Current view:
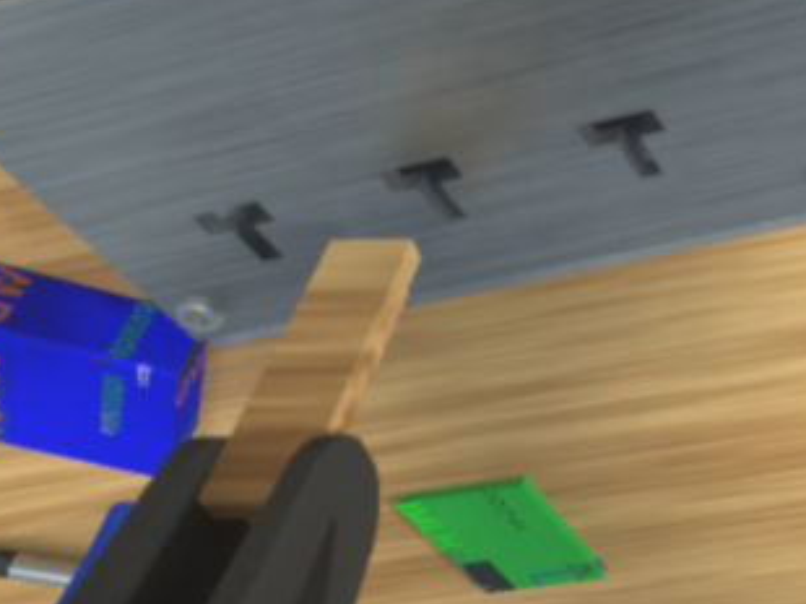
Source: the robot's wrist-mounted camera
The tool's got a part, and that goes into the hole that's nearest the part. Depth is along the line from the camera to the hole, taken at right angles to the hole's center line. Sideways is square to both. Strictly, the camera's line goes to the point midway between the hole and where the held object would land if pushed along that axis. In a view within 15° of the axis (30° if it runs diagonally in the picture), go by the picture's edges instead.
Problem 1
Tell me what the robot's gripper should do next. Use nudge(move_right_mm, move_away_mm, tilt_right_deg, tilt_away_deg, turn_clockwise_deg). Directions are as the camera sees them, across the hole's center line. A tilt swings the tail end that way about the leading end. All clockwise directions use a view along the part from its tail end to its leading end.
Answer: nudge(1.5, -6.4, 0, 0, -16)
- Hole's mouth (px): (434, 192)
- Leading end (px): (385, 264)
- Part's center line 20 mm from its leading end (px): (316, 413)
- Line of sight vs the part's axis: 53 degrees
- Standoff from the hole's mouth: 7 mm
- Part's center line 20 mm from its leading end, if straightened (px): (316, 413)
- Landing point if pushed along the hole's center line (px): (406, 220)
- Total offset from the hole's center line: 7 mm
